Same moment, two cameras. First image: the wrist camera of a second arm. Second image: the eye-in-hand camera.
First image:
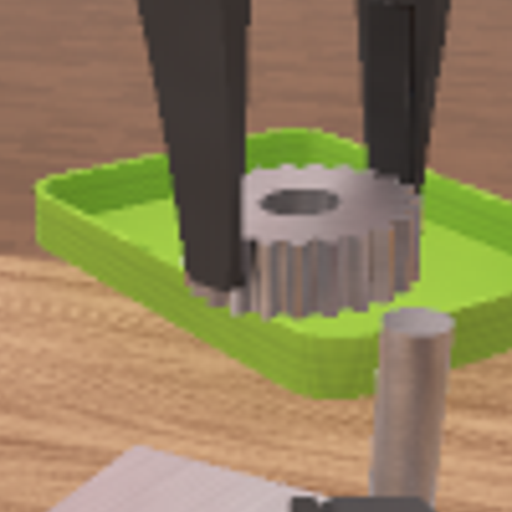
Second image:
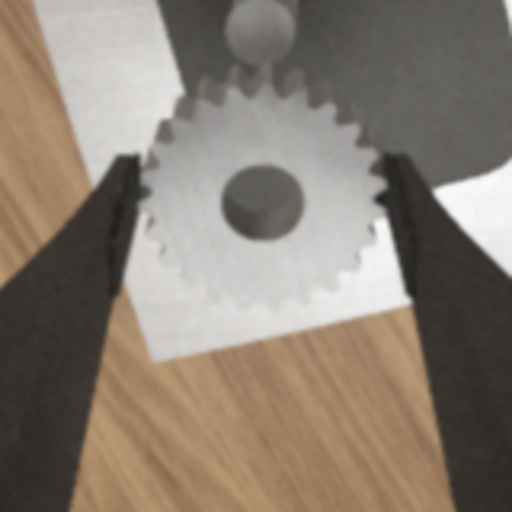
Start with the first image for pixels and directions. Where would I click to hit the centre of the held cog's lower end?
(301, 273)

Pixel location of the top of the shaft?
(417, 321)

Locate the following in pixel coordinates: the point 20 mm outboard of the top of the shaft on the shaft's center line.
(430, 178)

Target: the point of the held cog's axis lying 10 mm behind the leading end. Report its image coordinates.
(300, 206)

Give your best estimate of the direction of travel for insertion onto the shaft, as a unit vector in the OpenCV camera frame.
[0.00, 0.85, 0.53]

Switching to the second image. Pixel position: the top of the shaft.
(260, 31)

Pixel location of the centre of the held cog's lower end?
(262, 175)

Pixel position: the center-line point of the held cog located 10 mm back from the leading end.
(262, 201)

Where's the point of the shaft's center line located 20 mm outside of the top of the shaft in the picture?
(253, 65)

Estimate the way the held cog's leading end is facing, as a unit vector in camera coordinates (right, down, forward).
[0.00, -0.21, 0.98]

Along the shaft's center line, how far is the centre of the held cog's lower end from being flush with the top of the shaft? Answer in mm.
1.1 mm

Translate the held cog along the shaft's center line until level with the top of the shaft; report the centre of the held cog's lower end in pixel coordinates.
(263, 173)

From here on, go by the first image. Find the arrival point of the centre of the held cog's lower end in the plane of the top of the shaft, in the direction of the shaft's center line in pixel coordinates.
(300, 280)

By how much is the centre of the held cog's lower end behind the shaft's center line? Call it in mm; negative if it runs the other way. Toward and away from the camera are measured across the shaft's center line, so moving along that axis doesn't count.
13.0

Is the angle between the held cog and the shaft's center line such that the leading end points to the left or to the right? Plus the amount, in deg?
3° right

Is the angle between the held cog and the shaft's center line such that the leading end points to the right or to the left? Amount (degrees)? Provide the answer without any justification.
3° right

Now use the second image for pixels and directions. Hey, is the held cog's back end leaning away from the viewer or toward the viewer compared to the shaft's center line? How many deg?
2° away

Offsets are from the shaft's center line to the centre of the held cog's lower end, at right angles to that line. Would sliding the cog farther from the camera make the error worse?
Yes

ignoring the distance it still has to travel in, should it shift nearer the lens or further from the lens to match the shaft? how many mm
nearer the lens, 20.9 mm
